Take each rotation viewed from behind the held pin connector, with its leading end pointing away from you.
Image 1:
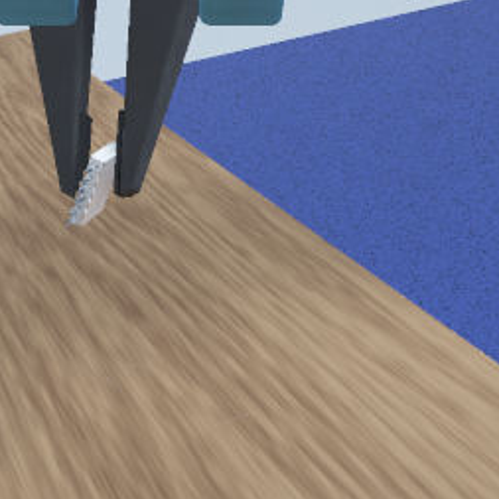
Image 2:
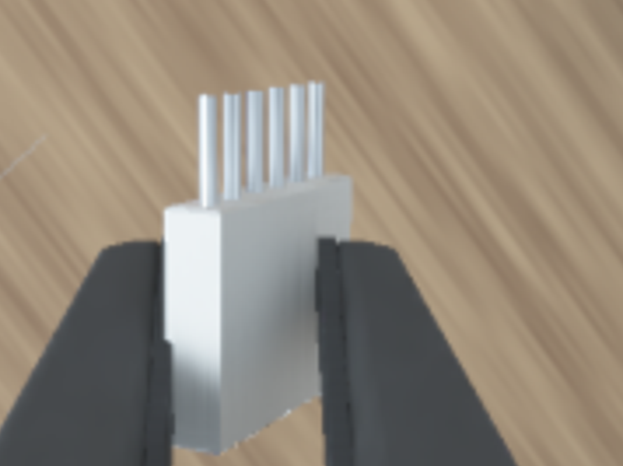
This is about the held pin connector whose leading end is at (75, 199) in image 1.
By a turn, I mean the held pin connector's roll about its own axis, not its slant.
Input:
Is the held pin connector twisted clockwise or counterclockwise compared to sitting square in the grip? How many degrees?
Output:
Counterclockwise, 29.0 degrees
